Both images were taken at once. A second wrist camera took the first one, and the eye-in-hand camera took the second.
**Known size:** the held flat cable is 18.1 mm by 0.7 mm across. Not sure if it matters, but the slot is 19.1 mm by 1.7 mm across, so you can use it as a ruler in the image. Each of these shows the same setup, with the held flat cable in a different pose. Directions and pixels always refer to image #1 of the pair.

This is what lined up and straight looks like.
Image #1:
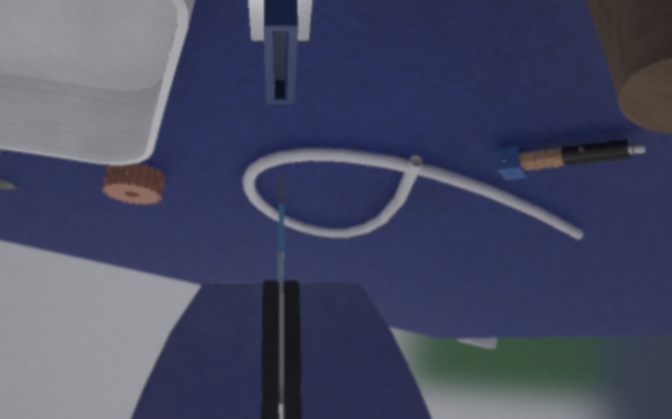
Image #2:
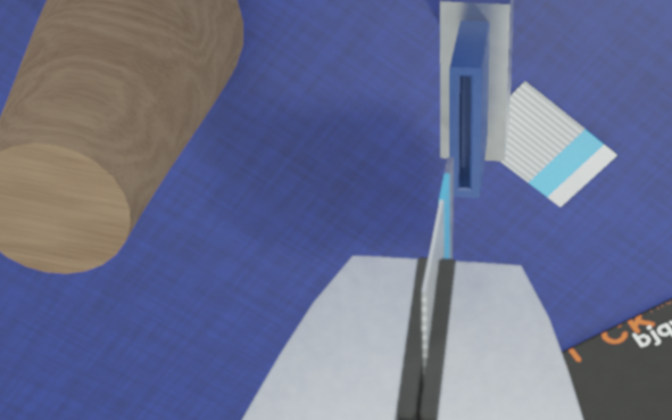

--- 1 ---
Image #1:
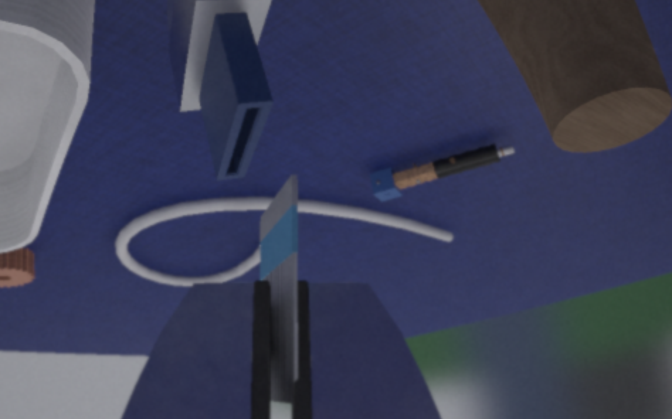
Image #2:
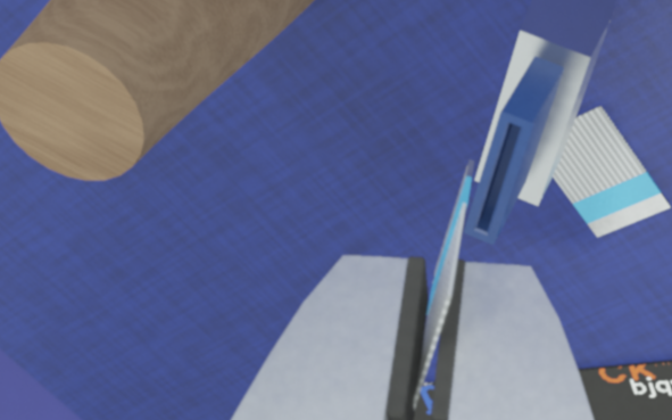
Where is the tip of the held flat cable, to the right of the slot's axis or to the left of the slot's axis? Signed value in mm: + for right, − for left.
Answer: 2.9
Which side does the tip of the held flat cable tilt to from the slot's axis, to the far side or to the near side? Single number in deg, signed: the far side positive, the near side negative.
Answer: -1.4
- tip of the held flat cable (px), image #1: (276, 198)
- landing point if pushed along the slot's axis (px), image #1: (261, 140)

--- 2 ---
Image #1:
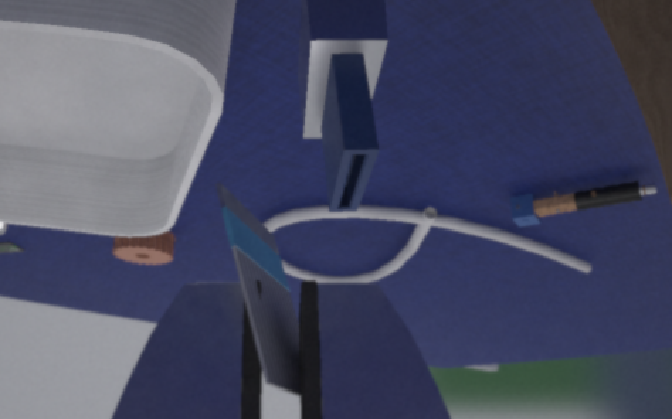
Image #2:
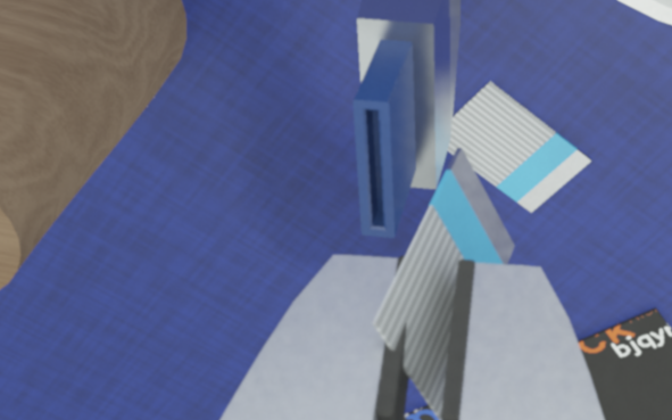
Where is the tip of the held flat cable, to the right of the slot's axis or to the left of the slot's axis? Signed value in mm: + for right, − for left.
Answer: -15.5
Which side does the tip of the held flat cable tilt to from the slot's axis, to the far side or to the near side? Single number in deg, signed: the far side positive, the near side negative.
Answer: 11.1
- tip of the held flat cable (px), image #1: (247, 212)
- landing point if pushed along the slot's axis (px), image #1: (246, 189)

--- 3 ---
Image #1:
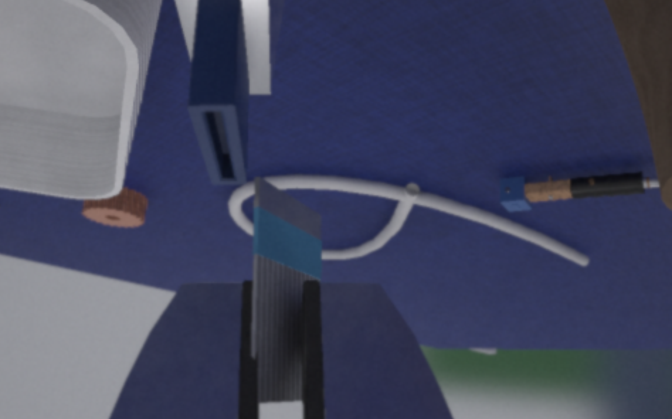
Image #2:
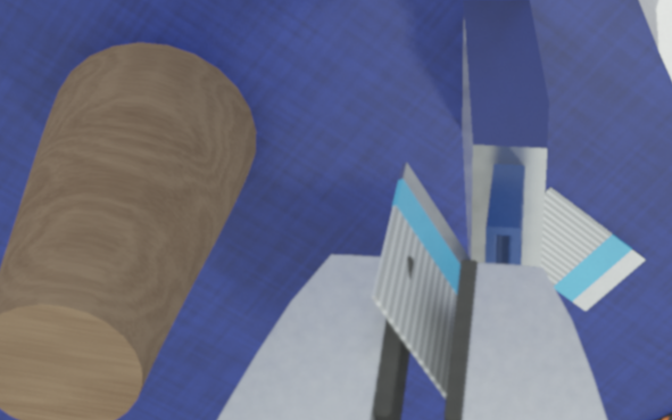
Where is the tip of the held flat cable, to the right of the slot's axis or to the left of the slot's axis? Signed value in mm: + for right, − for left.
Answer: 9.0
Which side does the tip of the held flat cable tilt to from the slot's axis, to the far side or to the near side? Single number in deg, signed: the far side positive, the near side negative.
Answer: -0.2
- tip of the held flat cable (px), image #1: (291, 198)
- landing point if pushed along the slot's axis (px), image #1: (291, 190)

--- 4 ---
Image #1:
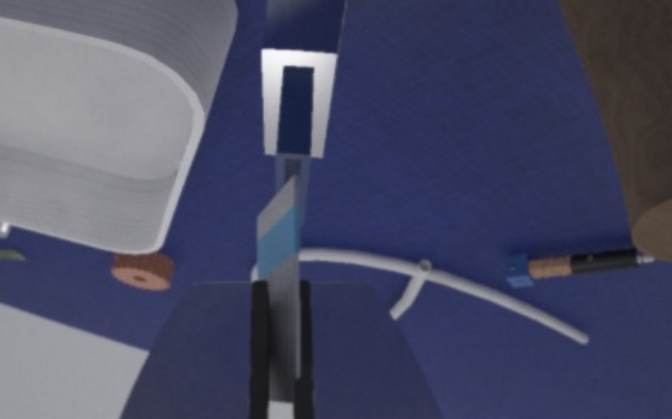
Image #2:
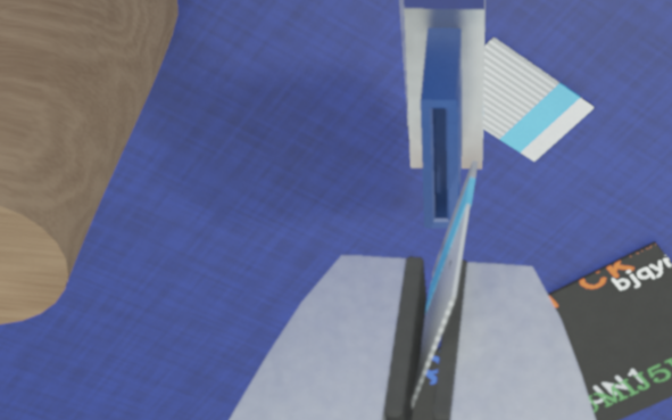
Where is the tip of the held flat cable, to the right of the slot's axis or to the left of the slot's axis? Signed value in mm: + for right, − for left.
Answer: -2.1
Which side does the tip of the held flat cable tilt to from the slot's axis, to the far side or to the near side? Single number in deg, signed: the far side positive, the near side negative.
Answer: -8.9
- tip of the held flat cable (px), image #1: (276, 198)
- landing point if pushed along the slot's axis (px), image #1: (277, 175)

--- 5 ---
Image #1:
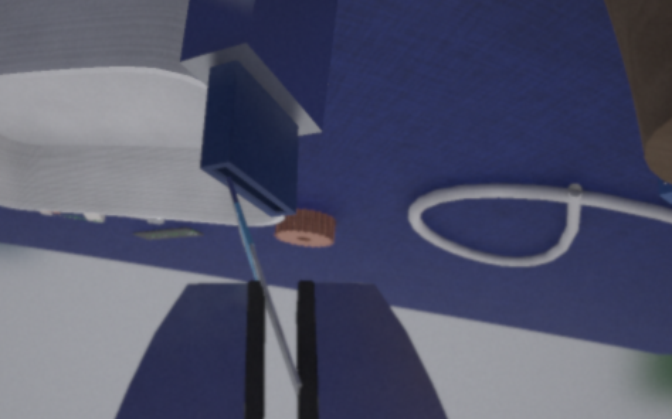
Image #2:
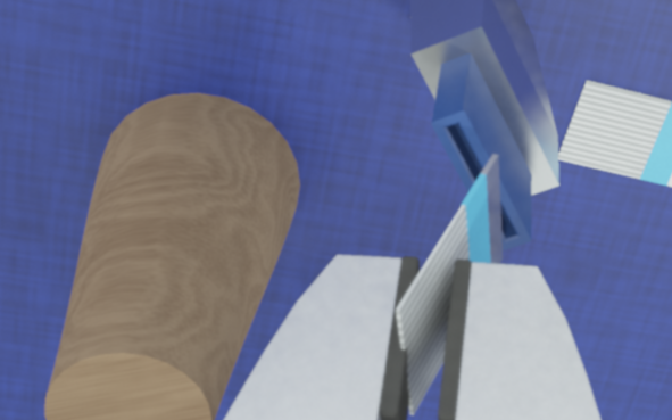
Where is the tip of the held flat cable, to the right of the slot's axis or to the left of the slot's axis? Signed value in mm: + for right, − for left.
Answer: -2.3
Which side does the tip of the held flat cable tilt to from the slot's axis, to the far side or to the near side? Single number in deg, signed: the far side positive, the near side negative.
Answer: 10.6
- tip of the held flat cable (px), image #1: (236, 209)
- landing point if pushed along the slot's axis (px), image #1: (237, 188)
